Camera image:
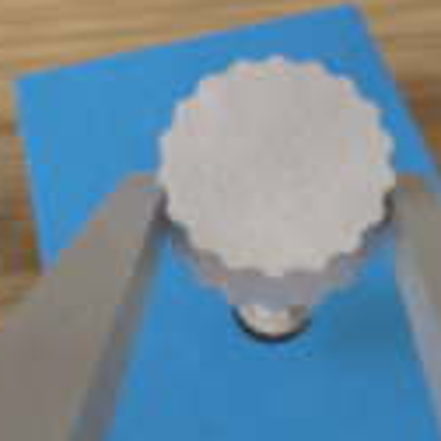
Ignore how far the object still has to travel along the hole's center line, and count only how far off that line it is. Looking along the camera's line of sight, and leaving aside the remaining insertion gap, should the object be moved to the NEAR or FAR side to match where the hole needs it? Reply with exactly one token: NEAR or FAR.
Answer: FAR

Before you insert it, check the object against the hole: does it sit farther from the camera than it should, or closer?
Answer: Closer

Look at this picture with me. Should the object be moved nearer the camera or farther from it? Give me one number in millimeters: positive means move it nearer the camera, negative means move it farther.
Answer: -3.6 mm

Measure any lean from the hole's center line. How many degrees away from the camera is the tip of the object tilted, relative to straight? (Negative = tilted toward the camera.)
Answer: 10.1°

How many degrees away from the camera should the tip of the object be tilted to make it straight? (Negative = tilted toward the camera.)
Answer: -10.1°
